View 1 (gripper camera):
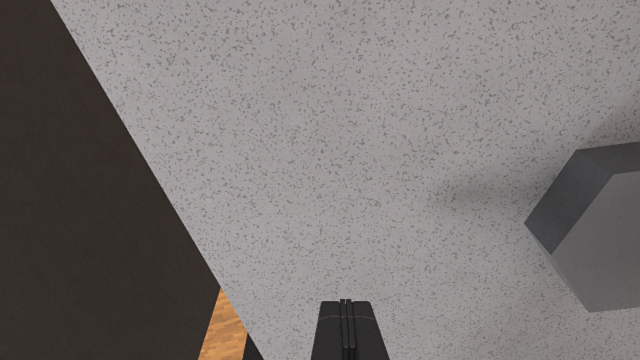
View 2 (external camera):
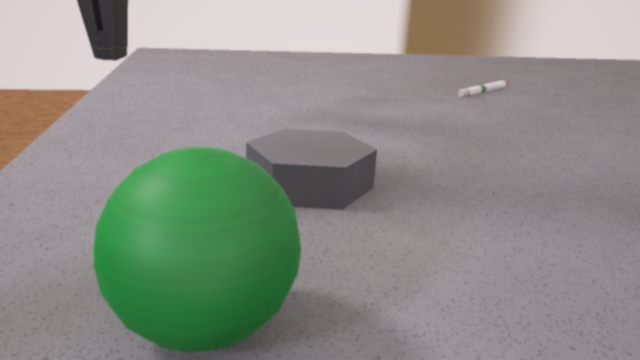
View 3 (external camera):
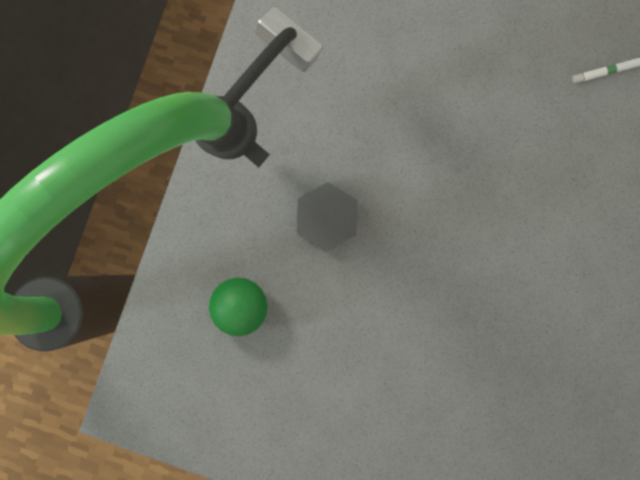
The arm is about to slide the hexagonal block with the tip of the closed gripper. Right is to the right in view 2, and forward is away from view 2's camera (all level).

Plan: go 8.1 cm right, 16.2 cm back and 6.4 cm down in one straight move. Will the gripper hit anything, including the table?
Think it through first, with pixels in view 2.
Path of the gripper's tip: [111, 58] to [176, 298]
Height above the table: 7.0 cm to 0.7 cm
After 15.6 cm, a finger hits the ball at [168, 205].
Answer: Yes.
